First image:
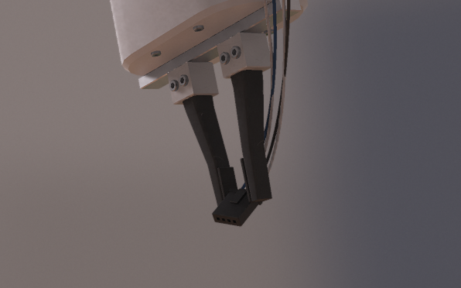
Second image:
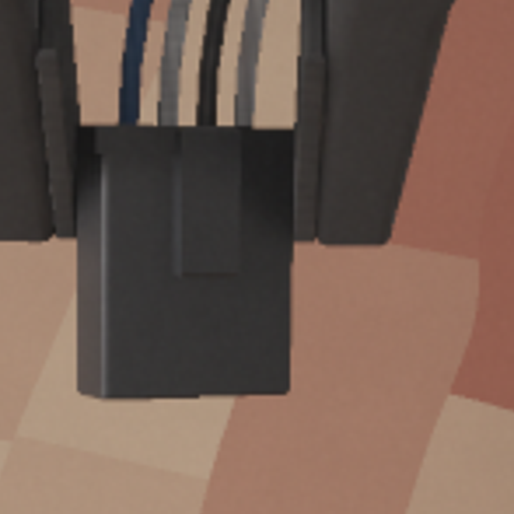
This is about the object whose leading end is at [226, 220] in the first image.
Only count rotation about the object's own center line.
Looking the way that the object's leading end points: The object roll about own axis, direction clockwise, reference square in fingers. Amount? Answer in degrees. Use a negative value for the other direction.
-26
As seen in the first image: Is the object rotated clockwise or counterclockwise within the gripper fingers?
Clockwise
